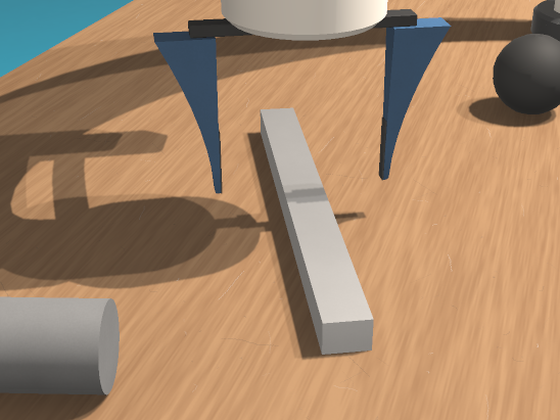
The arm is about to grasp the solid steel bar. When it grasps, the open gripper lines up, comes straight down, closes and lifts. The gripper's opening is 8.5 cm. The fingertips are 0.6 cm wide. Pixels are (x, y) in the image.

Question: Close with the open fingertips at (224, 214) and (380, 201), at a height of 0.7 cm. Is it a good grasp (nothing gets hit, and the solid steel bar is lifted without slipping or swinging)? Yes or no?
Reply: Yes
